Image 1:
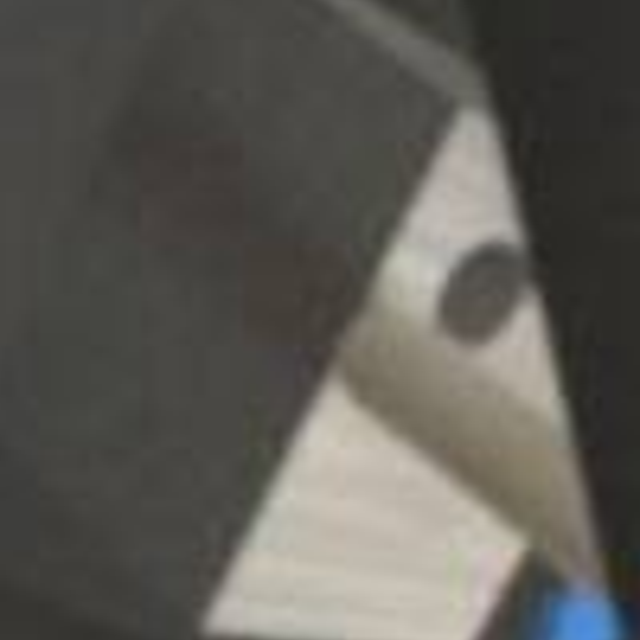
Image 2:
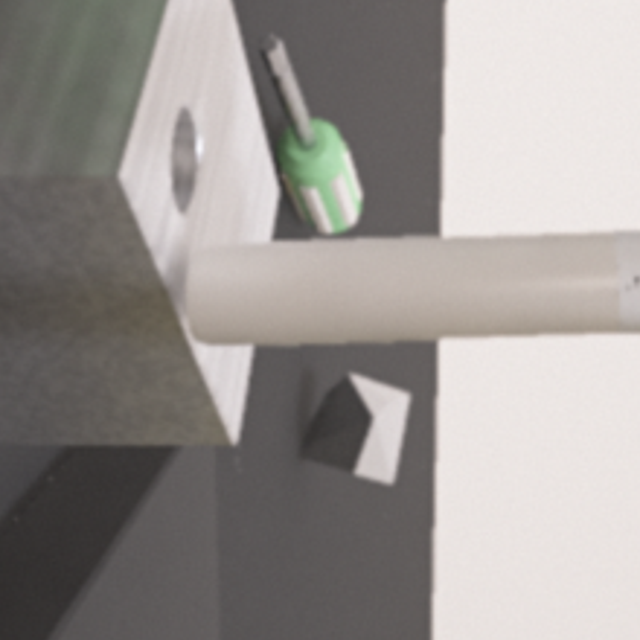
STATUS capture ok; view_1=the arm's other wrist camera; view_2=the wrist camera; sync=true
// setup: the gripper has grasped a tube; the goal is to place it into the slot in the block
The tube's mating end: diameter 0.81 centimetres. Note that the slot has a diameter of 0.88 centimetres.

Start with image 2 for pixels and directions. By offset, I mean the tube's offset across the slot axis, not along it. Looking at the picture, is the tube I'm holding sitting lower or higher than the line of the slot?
lower
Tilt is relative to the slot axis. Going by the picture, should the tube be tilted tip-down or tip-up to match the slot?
tip-up
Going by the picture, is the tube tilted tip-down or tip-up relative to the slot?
tip-down
